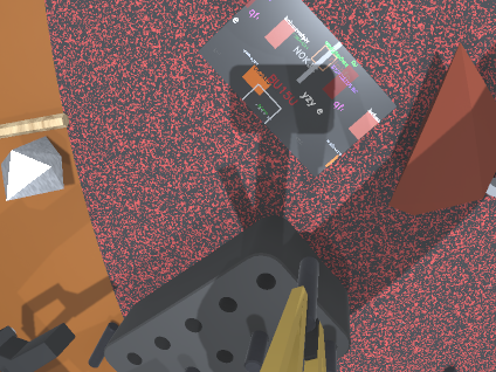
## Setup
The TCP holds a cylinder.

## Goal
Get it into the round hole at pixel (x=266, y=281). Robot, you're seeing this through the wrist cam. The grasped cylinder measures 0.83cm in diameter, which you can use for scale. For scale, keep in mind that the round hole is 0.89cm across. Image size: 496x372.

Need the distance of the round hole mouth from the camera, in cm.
21.0 cm

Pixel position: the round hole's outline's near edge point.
(267, 273)

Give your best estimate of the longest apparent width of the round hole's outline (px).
20

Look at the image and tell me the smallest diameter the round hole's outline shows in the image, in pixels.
16

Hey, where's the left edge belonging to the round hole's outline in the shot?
(256, 279)

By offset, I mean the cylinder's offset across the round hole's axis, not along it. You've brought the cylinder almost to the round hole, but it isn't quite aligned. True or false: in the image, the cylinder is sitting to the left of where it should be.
False

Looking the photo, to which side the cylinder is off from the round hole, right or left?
Right

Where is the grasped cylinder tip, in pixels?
(309, 264)

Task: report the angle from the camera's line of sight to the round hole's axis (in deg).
32

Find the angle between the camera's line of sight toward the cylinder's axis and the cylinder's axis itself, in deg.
29

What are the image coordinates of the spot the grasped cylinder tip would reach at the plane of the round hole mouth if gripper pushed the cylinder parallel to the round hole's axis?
(309, 264)

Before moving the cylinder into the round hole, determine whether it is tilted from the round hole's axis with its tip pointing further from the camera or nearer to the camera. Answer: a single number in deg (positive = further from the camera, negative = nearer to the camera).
0

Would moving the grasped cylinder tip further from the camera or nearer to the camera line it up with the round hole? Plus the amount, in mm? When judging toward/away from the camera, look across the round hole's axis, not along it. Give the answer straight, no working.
12.9 mm further

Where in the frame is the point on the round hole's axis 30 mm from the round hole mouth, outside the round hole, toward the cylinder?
(256, 320)

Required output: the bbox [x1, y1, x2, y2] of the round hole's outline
[256, 273, 276, 289]

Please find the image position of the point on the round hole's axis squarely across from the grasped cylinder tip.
(266, 281)
